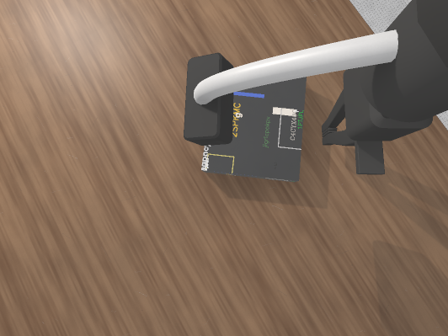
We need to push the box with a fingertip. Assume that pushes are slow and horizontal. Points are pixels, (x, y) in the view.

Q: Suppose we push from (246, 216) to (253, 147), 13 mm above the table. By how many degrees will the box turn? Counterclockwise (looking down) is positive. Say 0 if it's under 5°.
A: 0
